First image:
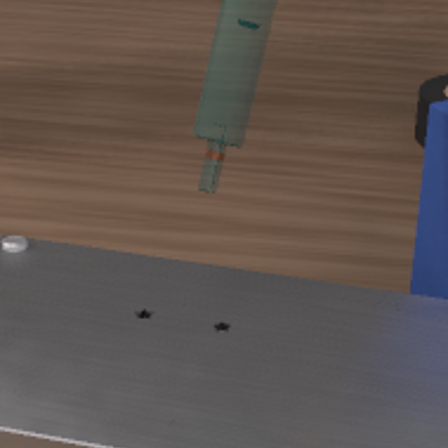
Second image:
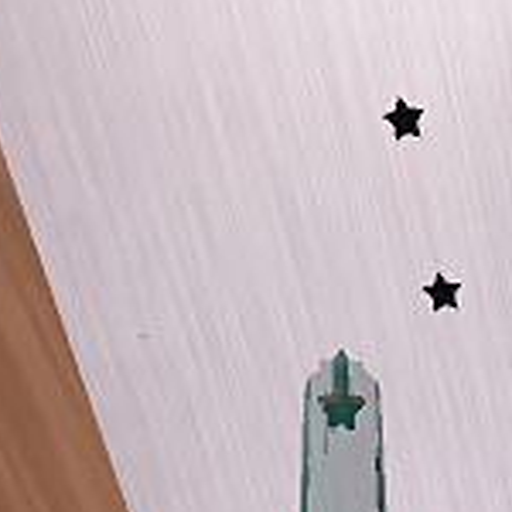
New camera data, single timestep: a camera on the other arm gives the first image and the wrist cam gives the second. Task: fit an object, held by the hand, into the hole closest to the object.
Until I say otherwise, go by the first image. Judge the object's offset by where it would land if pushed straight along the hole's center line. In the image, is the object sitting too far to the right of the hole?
No

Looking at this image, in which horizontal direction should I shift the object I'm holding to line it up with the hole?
To the right.

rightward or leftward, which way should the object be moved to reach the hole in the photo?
rightward

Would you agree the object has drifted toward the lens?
No

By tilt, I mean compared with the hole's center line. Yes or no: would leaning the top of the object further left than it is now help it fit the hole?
yes

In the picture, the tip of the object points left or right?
left

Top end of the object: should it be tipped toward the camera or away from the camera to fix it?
toward

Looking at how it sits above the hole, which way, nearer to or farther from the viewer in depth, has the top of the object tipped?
Away from the viewer

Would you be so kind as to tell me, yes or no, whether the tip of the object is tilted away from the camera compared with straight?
No
